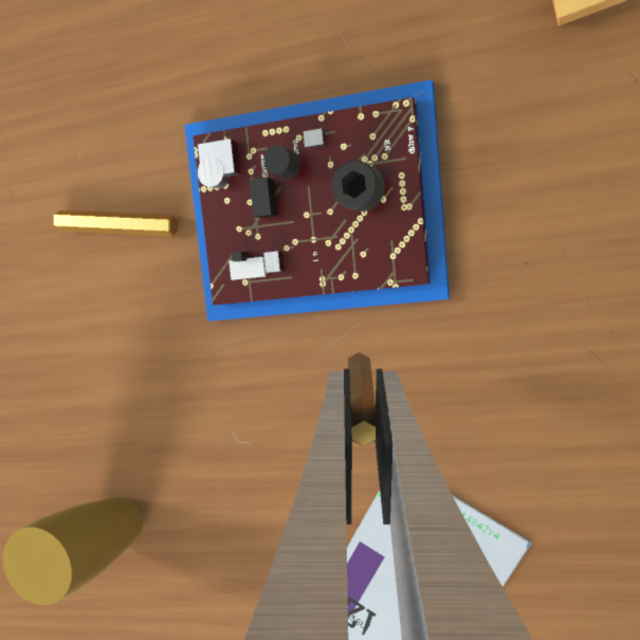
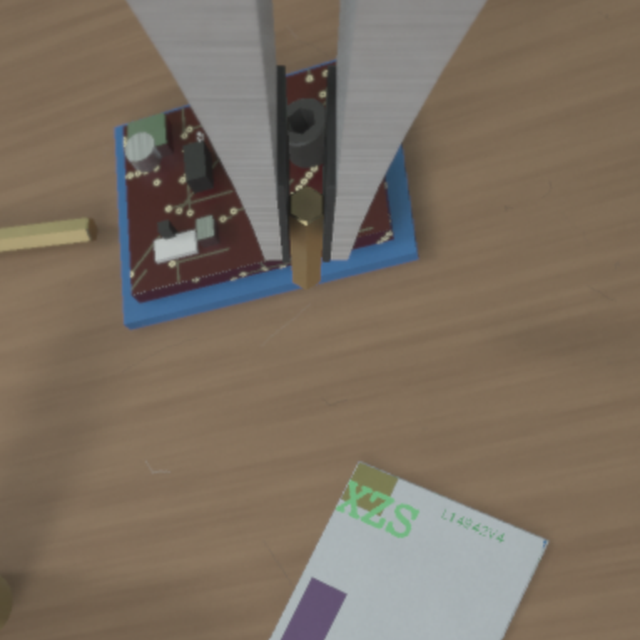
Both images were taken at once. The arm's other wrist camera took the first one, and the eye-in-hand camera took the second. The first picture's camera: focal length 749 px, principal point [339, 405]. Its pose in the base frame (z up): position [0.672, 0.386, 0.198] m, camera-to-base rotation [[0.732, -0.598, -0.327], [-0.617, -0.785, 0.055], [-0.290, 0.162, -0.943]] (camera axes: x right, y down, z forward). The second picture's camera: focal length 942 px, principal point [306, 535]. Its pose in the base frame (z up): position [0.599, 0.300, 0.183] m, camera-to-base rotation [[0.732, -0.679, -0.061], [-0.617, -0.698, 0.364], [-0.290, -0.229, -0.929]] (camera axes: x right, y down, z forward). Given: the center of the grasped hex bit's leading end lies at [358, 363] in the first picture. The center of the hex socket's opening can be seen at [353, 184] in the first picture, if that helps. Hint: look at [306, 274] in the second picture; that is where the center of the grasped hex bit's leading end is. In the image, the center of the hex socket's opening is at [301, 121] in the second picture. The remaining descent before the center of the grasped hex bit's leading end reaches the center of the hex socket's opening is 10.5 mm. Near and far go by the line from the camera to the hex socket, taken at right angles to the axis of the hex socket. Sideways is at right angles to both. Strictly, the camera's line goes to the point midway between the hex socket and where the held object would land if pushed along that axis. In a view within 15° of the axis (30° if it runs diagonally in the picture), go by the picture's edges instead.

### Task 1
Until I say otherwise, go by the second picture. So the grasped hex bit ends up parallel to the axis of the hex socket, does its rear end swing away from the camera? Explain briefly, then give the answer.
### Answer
Tip at [306, 274]
30 mm back along its center line: [306, 222]
If it were straight, that would be at [252, 184]
The difference has a component of 51.5 px toward the camera
At about 5.17 px/mm, that's 51.5 / 5.17 = 10.0 mm
Its rear end leans asin(10.0 / 30) = 19° that way, so its tip points away from the camera
So: Yes
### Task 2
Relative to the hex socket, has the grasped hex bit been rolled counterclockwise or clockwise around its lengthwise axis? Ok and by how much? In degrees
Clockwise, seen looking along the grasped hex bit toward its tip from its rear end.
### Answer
Clockwise, 8°
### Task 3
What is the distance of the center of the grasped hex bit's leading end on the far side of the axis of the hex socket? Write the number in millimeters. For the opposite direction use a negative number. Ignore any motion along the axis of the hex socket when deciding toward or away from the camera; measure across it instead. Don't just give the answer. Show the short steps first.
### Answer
The second picture: tip at [306, 274], hex socket at [301, 121]
The first picture: tip at [358, 363], hex socket at [353, 184]
Let g be the gap along the axis, d the offset away from the second picture's camera, and s the offset to the right in the second picture
s ≈ -13.1 mm
In the second picture it looks -24.6 mm out along the axis: 0.65 g + 0.76 d + 0.03 s = -24.6
In the first picture it looks 37.5 mm across the axis (down is positive): -0.68 d - 0.73 s = 37.5
Solving: g = 10.8 mm, d = -41.1 mm
So: -41.1
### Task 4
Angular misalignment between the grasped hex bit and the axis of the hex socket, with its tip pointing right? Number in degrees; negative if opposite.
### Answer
-9
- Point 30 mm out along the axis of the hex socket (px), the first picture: [314, 167]
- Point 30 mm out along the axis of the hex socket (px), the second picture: [253, 17]
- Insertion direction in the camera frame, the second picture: [0.29, 0.23, 0.93]
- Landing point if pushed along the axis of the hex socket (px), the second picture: [321, 299]
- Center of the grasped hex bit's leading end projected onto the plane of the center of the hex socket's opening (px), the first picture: [369, 359]
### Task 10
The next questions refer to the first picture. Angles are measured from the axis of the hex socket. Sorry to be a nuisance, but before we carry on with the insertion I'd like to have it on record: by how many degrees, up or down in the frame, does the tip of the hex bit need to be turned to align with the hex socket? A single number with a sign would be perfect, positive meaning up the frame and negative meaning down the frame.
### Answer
-14°
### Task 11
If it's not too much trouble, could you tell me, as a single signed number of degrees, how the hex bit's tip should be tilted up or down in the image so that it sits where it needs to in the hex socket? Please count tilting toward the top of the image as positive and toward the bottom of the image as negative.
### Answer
-14°
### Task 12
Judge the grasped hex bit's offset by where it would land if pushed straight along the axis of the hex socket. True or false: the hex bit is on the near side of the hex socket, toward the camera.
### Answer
True
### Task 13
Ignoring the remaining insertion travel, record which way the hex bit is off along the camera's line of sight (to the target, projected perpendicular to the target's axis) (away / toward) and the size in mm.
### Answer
Toward, 5.1 mm
